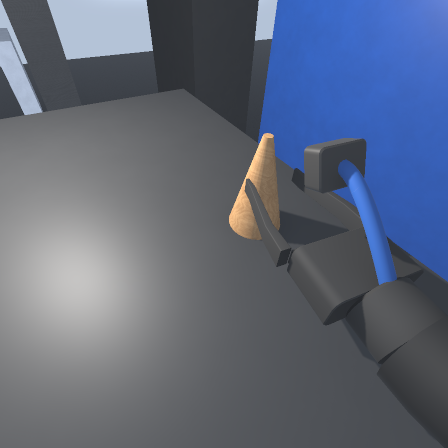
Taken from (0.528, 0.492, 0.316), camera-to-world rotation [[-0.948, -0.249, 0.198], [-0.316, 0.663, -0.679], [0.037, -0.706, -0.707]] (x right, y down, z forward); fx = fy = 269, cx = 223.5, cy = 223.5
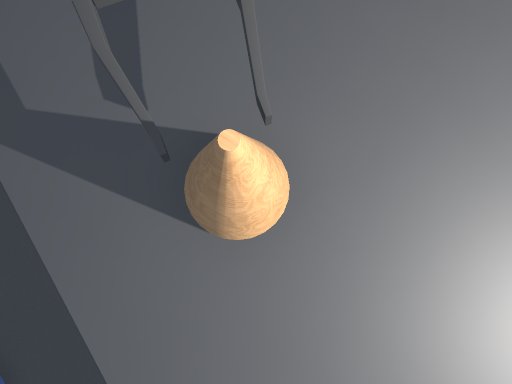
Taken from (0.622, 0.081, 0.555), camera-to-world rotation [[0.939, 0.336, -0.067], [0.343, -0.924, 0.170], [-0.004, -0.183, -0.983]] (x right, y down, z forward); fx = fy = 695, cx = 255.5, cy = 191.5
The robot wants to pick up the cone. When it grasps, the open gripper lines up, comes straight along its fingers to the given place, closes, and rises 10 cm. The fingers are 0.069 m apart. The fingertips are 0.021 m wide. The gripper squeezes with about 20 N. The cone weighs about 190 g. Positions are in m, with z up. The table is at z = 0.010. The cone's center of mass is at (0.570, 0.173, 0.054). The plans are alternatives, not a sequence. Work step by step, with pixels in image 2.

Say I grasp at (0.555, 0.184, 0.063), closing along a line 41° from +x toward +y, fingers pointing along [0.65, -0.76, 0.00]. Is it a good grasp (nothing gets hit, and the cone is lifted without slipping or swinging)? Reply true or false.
Open fingertips: (175, 169) and (264, 136)
Their height above the table: 0.053 m
Way in: clear.
The fingers overlap it by 0.013 m from their tips.
They meet a corner or a slope.
That's too steep for friction to hold.
Answer: false

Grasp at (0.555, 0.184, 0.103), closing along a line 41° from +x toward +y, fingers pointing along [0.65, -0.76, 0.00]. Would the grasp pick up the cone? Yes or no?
Open fingertips: (168, 156) and (265, 121)
Their height above the table: 0.093 m
Way in: clear.
The fingers overlap it by 0.004 m from their tips.
They only catch its edge, so the first finger pushes it aside.
Answer: No
